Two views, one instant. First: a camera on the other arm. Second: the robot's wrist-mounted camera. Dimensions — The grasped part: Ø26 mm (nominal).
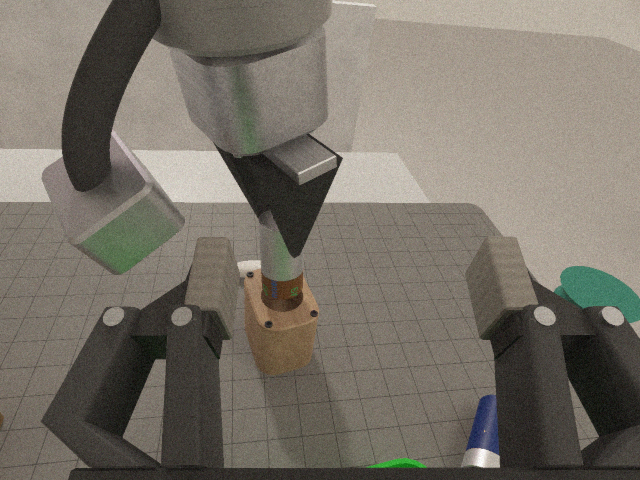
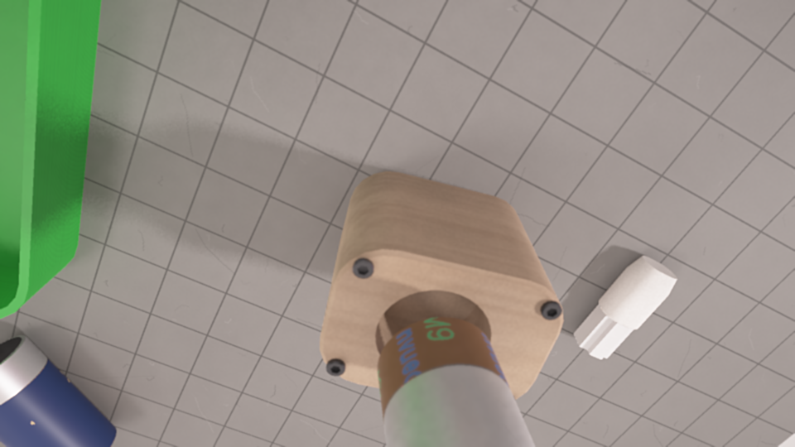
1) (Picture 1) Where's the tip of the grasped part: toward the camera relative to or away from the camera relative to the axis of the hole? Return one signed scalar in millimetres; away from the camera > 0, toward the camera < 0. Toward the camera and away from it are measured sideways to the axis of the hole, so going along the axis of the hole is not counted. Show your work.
Picture 1: tip at [282, 286], hole at [282, 295]
Picture 2: tip at [435, 363], hole at [433, 338]
Let g be the gap along the axis, d the offset away from picture 1's camera, and s the offset to the right in picture 1
s ≈ -0.2 mm
In picture 1 it looks 5.8 mm out along the axis: 0.68 g + 0.73 d = 5.8
In picture 2 it looks -0.1 mm across the axis (right is positive): 0.74 d - 0.67 s = -0.1
Solving: g = 8.9 mm, d = -0.3 mm
Answer: -0.3
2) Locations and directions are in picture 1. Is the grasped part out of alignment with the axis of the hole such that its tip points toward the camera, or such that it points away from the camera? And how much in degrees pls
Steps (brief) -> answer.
Tip at [282, 286]
30 mm back along its center line: [281, 247]
If it were straight, that would be at [285, 250]
The difference has a component of 3.3 px away from the camera
At about 1.1 px/mm, that's 3.3 / 1.1 = 3.0 mm
Its tail end leans asin(3.0 / 30) = 6° that way, so its tip points toward the camera
Answer: toward, 6°
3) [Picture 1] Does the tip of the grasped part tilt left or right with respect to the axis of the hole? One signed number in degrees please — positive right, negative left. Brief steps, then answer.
Tip at [282, 286]
30 mm back along its center line: [281, 247]
If it were straight, that would be at [285, 250]
The difference has a component of 3.7 px left
At about 1.69 px/mm, that's 3.7 / 1.69 = 2.2 mm
Its tail end leans asin(2.2 / 30) = 4° that way, so its tip points right
Answer: 4
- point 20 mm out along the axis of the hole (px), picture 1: [283, 273]
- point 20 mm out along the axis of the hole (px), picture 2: [439, 403]
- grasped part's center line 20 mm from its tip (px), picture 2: [455, 437]
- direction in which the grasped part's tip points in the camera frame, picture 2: [-0.12, -0.45, 0.88]
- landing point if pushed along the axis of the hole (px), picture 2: [432, 337]
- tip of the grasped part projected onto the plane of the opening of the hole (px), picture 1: [281, 295]
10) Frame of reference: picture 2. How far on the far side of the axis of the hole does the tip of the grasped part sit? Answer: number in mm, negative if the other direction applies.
-0.3
